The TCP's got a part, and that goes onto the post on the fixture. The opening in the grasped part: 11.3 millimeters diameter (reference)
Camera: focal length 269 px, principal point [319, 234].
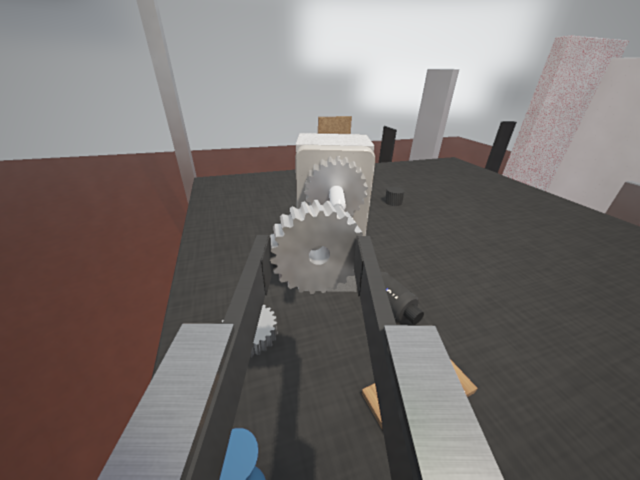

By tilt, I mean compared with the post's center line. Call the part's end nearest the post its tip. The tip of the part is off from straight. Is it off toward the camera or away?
away

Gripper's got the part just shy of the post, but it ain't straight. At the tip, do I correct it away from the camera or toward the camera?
Toward

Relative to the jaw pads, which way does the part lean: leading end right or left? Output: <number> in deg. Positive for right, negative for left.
-11

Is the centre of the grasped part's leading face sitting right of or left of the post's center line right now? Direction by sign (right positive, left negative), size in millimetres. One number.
-16

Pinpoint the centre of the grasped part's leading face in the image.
[314, 241]

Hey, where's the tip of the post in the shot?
[338, 207]

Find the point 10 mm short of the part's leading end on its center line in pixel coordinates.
[317, 250]

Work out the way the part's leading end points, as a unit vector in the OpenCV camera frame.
[-0.19, -0.45, 0.87]

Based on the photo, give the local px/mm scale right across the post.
1.4

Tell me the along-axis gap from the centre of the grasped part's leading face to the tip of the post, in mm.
44

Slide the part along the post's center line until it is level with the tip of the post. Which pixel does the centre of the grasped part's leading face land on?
[315, 208]

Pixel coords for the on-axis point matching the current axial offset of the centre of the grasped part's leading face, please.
[342, 241]
